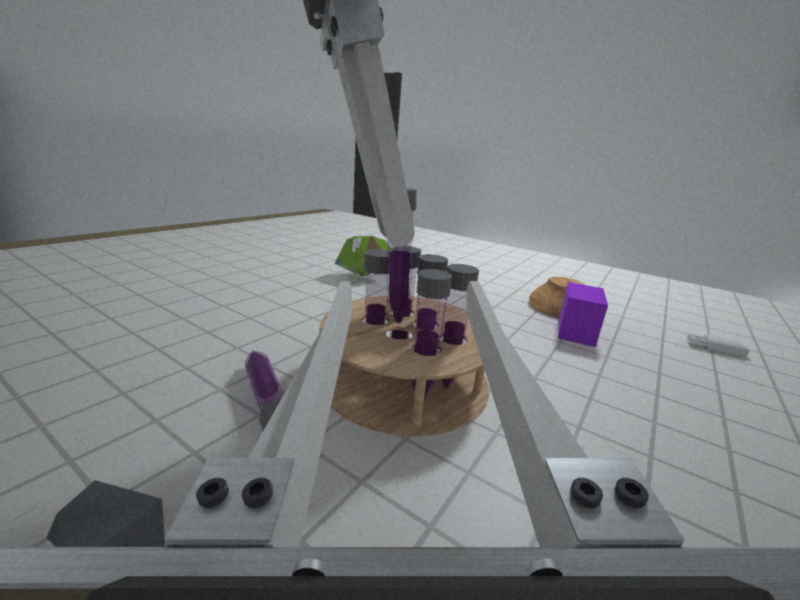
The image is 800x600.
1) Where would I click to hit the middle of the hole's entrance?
(399, 332)

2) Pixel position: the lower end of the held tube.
(398, 323)

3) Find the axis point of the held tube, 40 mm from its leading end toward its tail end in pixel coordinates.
(399, 259)

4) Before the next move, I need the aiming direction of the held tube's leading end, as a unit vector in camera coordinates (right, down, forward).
[-0.01, 0.94, 0.35]

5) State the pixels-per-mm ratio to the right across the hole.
1.7

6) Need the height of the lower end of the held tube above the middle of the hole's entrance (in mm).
4.2 mm

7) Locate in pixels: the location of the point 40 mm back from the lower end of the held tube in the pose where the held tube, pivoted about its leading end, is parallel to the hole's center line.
(404, 260)

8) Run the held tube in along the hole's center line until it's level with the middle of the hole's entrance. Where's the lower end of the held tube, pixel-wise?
(398, 329)

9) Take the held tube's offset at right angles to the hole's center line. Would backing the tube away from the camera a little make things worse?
Yes

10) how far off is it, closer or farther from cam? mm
farther, 5.0 mm

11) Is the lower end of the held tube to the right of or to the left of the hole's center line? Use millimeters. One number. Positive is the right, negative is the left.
-0.9

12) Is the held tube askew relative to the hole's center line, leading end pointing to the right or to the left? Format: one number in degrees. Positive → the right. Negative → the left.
4

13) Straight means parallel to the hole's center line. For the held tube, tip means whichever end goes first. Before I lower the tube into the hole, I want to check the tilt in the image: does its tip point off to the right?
Yes
